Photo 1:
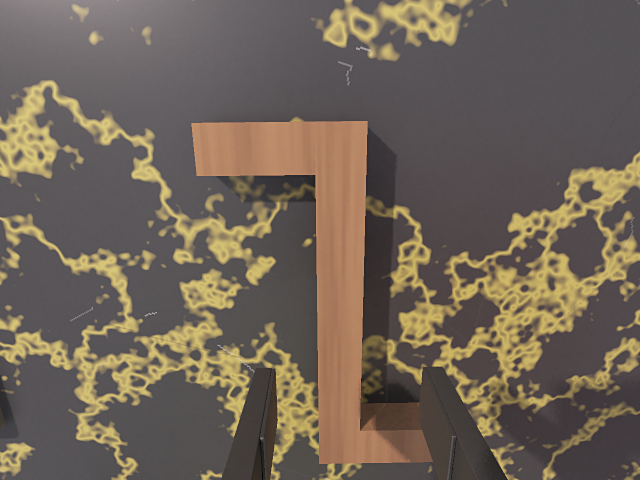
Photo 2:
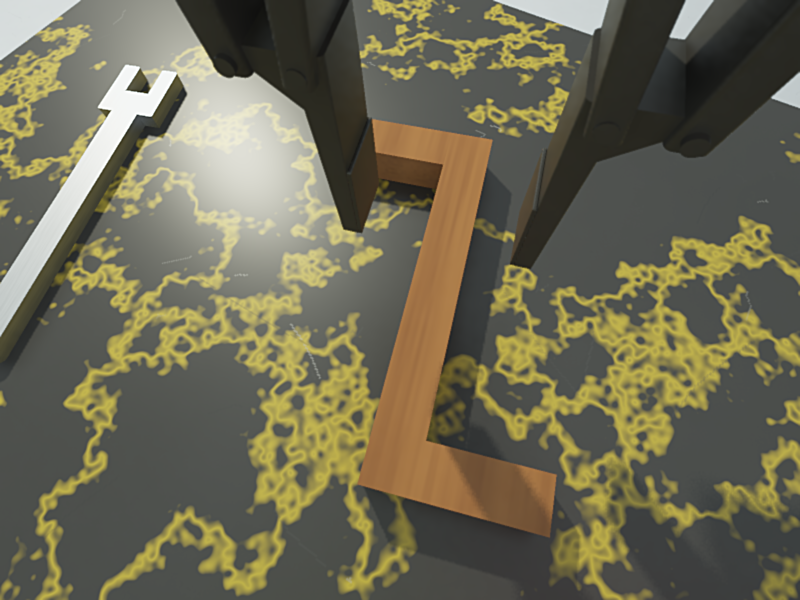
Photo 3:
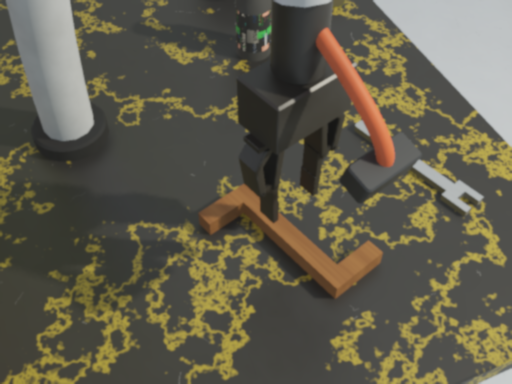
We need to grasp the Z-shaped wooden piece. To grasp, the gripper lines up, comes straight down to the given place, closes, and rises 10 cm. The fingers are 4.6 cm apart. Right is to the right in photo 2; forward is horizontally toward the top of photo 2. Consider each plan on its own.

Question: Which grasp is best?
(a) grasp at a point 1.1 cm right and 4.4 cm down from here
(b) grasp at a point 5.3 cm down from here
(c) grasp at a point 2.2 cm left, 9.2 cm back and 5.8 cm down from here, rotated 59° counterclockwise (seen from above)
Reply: (b)

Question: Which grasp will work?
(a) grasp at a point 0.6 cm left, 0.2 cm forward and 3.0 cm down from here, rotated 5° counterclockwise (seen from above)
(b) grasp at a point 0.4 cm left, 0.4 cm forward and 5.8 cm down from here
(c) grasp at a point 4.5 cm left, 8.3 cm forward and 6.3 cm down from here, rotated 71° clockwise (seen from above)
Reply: (b)

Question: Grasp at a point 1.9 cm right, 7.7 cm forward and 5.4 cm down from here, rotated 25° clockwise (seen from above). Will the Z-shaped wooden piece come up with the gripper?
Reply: No.

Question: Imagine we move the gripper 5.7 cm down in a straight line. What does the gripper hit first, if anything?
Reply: Nothing

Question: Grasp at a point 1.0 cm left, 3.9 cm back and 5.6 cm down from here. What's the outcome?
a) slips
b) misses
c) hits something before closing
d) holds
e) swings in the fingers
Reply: d

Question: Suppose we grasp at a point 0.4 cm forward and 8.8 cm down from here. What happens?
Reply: A finger hits the table on the way in.
